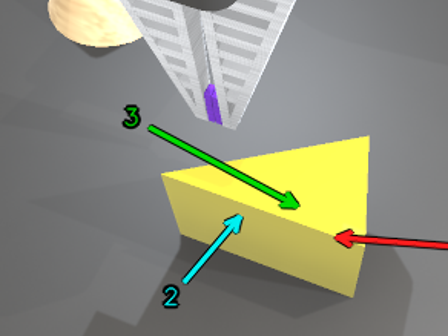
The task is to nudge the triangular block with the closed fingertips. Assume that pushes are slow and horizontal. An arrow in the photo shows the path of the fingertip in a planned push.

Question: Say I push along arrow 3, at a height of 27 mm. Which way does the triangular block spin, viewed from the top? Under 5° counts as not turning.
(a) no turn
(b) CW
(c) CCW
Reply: c
